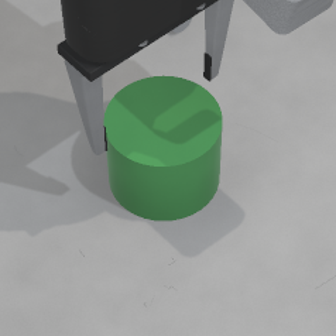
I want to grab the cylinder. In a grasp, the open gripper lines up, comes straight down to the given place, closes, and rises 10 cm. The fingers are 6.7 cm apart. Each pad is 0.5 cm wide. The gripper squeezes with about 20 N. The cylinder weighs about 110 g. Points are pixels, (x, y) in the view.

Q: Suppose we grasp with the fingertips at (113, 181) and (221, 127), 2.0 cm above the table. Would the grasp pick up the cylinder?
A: Yes.
